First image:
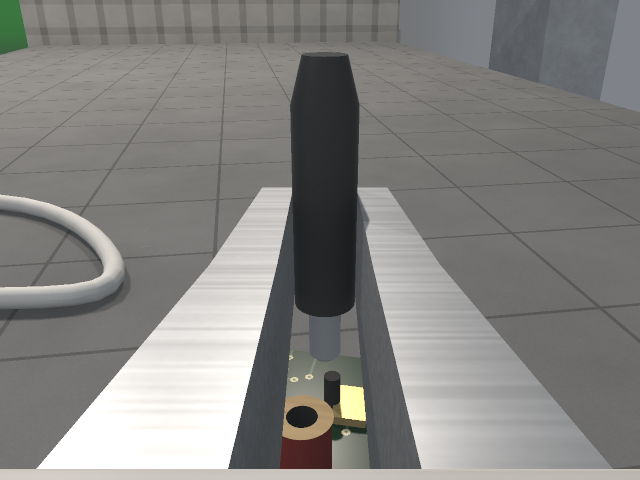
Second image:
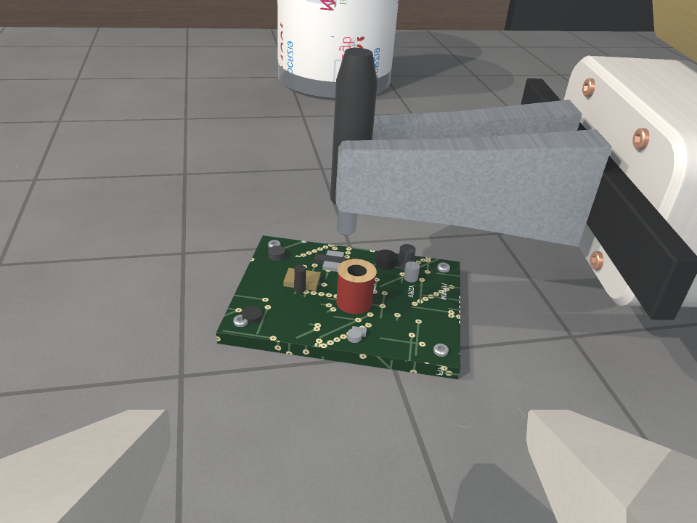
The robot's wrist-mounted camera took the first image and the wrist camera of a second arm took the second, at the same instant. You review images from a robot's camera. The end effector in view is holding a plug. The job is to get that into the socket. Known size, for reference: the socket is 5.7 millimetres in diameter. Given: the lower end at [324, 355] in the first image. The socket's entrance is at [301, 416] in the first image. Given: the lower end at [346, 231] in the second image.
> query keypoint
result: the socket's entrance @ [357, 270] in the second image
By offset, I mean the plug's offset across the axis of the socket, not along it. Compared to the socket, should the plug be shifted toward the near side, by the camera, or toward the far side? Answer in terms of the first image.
Toward the near side, 3.6 mm.
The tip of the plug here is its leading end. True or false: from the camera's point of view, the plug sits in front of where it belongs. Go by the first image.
False
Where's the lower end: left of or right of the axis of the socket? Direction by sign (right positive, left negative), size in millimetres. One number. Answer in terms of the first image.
4.2
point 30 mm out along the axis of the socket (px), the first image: [298, 267]
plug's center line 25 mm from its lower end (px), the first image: [324, 225]
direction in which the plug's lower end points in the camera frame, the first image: [0.00, 0.92, 0.40]
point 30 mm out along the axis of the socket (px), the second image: [364, 179]
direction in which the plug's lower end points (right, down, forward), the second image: [-0.06, 0.81, 0.58]
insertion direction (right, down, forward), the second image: [-0.06, 0.81, 0.58]
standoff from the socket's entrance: 10.7 mm
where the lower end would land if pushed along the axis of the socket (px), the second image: [343, 262]
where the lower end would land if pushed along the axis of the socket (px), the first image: [324, 402]
